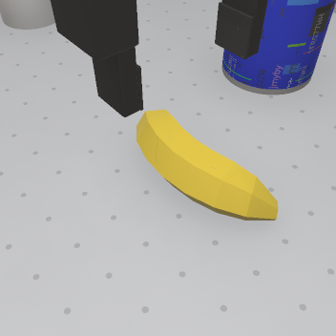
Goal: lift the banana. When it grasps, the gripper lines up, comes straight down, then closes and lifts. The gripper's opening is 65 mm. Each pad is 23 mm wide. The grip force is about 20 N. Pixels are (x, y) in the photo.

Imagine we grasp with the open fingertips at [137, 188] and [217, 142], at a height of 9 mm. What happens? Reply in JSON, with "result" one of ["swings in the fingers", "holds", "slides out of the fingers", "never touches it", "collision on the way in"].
{"result": "holds"}
